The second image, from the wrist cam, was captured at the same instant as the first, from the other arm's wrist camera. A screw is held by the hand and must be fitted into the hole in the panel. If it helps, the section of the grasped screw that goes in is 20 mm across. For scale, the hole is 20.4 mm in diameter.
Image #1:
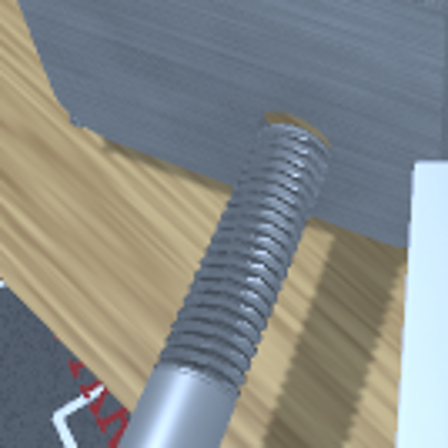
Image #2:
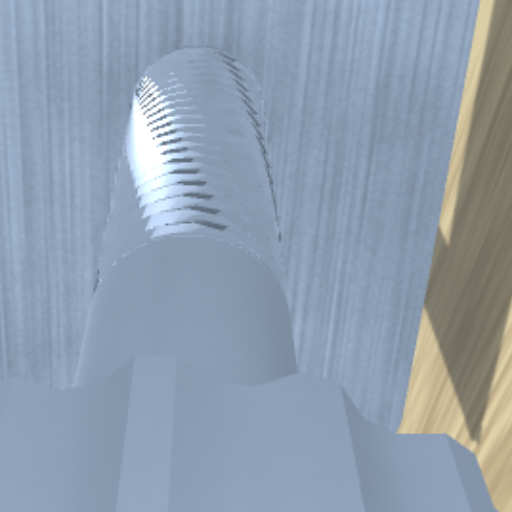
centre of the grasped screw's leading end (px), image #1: (295, 145)
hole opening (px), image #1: (294, 136)
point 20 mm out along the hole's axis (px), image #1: (258, 204)
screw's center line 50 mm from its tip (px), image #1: (217, 332)
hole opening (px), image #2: (197, 108)
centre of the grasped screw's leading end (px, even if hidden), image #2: (197, 106)
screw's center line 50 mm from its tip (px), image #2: (191, 260)
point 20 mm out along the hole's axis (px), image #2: (200, 169)
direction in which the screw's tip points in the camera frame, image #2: [0.04, -0.43, 0.90]
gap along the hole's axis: 2 mm
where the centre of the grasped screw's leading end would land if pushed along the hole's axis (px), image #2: (197, 100)
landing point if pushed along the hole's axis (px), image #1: (299, 138)
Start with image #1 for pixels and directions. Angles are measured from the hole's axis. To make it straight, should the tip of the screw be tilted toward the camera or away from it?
The tip should be tilted 3.7° toward the camera.
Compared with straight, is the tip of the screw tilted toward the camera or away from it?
The tip is tilted 3.7° away from the camera.
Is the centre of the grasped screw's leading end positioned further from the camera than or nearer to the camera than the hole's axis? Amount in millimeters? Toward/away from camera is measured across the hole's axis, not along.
0 mm
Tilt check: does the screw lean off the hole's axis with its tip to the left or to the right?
left
